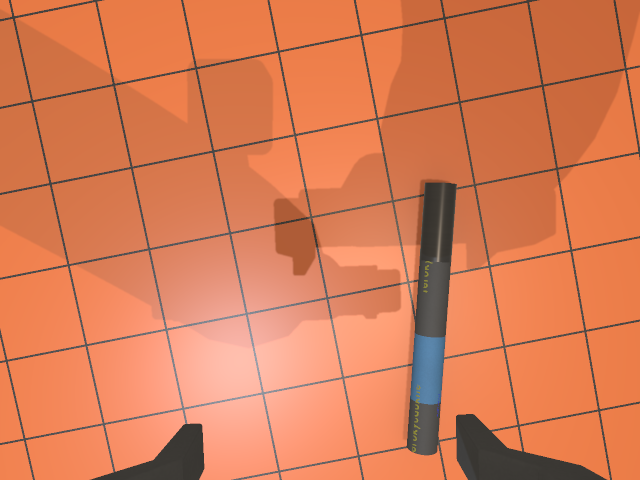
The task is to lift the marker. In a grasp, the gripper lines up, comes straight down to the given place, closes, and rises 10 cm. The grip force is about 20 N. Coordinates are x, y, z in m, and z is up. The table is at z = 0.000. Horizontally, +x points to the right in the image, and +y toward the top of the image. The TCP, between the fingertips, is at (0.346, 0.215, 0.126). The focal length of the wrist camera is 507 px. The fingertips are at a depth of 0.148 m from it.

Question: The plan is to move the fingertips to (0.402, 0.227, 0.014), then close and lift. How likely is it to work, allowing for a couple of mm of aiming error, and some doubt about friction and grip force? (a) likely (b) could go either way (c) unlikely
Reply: c
